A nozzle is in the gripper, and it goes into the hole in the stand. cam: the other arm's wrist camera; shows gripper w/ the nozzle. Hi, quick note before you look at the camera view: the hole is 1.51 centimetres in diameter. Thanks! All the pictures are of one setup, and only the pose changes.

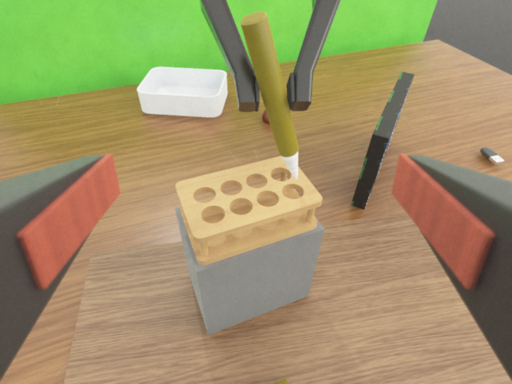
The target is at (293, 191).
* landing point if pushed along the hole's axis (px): (294, 188)

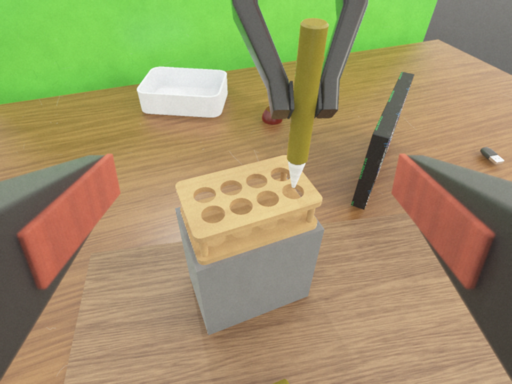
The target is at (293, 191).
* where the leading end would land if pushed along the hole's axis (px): (292, 191)

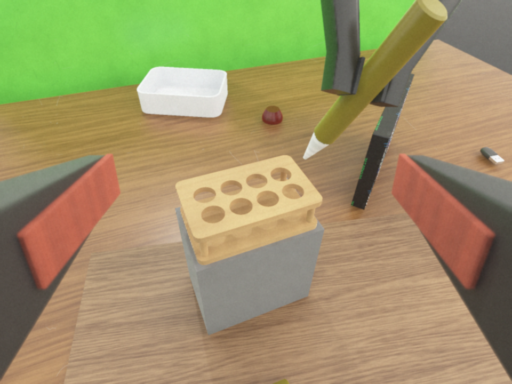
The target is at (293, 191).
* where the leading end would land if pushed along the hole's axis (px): (299, 193)

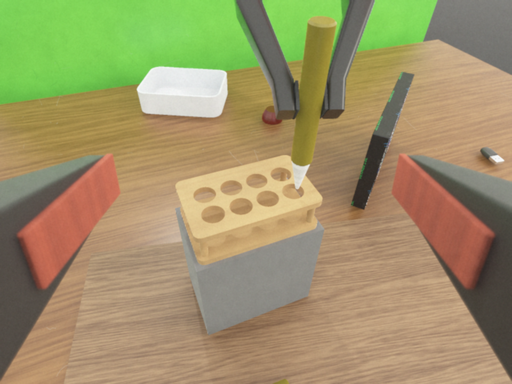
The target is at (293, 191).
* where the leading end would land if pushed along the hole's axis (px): (296, 194)

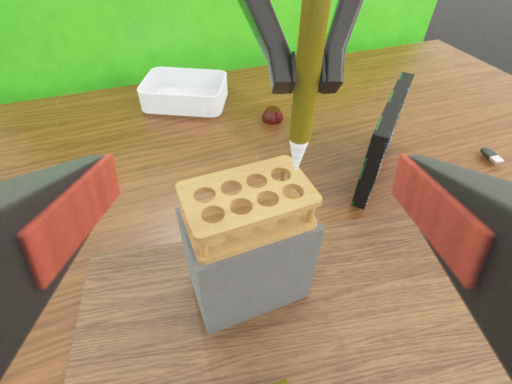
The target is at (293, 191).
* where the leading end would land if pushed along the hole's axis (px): (292, 191)

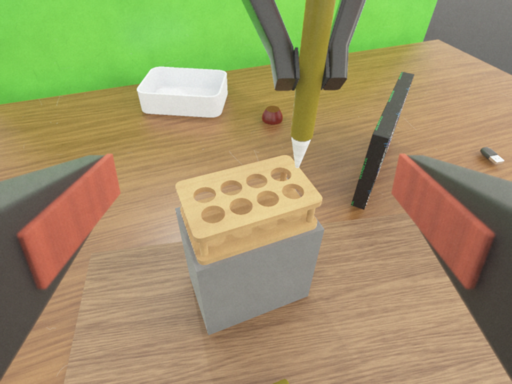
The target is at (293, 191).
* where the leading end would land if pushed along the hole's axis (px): (293, 192)

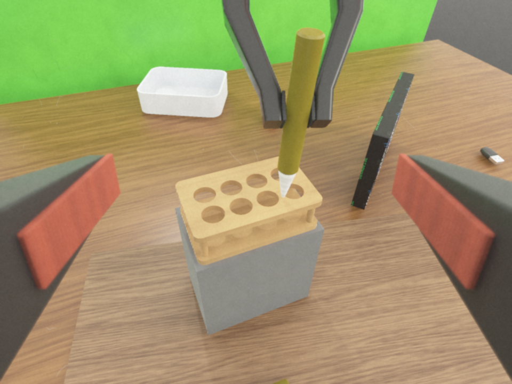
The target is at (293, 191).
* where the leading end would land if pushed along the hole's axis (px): (282, 198)

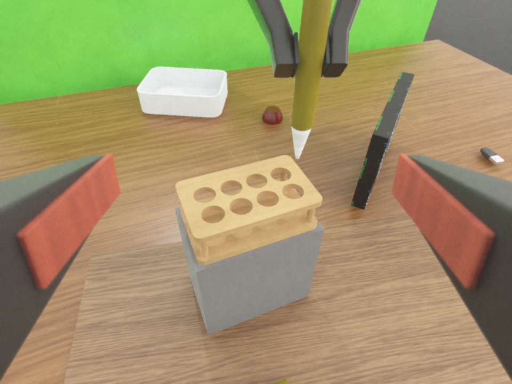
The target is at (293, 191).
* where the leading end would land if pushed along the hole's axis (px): (293, 191)
